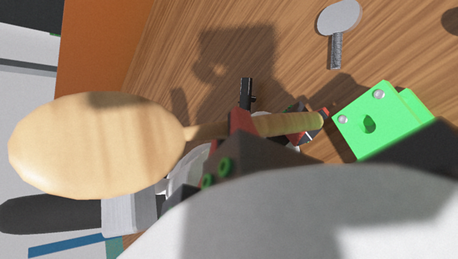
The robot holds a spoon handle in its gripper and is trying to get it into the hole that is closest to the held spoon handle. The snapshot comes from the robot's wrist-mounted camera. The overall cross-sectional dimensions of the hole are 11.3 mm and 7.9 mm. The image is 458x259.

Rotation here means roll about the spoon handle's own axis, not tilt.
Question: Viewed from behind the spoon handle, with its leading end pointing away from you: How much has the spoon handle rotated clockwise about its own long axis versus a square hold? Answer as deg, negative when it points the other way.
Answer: 18
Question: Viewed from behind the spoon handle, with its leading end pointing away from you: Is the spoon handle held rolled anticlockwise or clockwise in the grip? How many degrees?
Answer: 18° clockwise
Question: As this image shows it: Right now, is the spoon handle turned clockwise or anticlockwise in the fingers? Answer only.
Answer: clockwise
